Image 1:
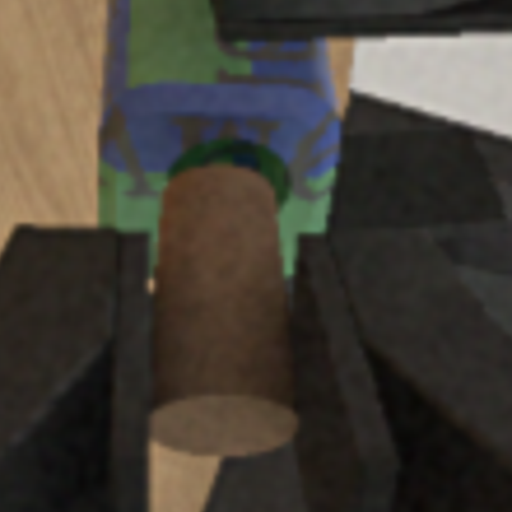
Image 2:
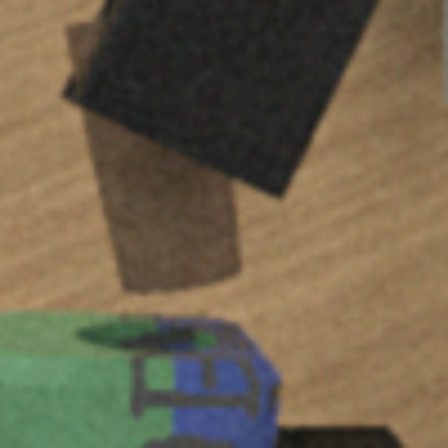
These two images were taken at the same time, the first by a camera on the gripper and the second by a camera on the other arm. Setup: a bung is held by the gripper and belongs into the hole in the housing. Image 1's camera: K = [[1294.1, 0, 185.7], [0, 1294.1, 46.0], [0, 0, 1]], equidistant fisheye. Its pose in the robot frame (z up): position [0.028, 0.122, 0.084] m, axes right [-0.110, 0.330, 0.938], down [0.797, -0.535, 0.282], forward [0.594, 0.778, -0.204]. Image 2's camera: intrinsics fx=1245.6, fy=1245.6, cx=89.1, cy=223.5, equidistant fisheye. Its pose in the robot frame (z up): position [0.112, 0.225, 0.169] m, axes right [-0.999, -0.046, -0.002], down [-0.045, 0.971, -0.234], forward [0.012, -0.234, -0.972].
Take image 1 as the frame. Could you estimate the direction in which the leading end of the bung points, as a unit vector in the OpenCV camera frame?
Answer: [0.00, -0.76, 0.66]

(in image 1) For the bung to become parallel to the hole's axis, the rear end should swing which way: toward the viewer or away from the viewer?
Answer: toward

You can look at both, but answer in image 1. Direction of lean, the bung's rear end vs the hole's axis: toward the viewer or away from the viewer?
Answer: away

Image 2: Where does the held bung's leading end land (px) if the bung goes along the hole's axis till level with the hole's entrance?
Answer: [179, 334]

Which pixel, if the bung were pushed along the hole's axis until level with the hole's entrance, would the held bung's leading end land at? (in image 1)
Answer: [216, 163]

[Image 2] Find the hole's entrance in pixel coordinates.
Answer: [146, 337]

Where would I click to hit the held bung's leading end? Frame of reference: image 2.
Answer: [182, 279]

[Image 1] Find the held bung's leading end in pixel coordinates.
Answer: [218, 198]

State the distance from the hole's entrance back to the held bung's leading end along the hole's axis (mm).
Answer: 4.7 mm

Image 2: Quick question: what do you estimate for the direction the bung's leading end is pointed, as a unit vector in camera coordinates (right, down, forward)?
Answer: [0.17, 0.98, 0.12]

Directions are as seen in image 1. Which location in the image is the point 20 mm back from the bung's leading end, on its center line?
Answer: [221, 403]

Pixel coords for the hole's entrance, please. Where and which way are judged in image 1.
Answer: [228, 186]

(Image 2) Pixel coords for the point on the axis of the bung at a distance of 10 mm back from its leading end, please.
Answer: [162, 161]

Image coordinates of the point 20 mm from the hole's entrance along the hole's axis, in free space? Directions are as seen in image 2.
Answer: [158, 92]

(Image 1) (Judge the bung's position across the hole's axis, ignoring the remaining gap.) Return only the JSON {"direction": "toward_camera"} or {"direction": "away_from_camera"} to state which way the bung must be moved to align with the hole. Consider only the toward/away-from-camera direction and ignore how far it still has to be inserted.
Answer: {"direction": "away_from_camera"}

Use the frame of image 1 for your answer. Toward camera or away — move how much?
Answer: 3.0 mm away from the camera.

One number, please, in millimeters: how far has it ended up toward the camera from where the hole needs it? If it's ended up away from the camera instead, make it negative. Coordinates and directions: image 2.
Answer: -1.6 mm

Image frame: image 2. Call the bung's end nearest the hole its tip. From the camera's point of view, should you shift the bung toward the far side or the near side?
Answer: The near side
